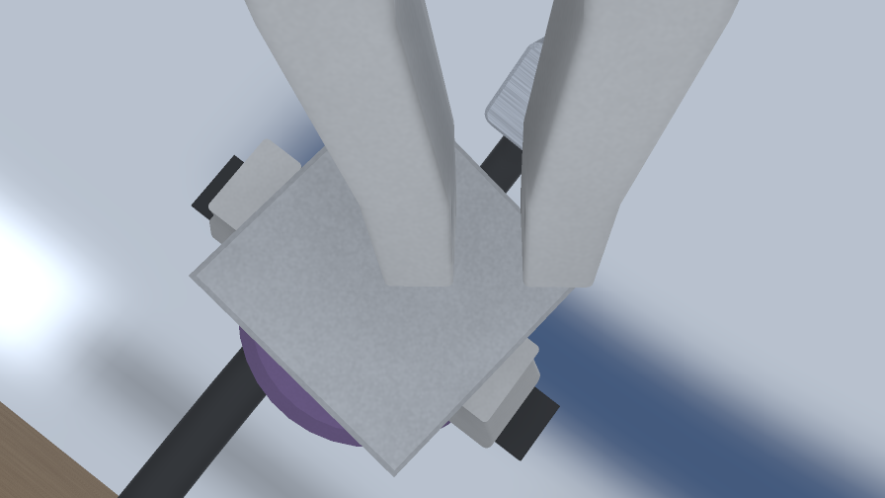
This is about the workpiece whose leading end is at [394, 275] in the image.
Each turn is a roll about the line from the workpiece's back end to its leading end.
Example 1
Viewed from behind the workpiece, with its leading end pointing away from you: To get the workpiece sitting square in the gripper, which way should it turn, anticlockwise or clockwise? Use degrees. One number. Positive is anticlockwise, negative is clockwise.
-7
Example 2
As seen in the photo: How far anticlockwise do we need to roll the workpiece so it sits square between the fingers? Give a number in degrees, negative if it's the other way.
7
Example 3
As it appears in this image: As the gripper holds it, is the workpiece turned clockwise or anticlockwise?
clockwise
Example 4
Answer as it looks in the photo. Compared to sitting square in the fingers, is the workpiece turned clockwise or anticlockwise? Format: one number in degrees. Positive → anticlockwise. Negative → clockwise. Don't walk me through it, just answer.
-7
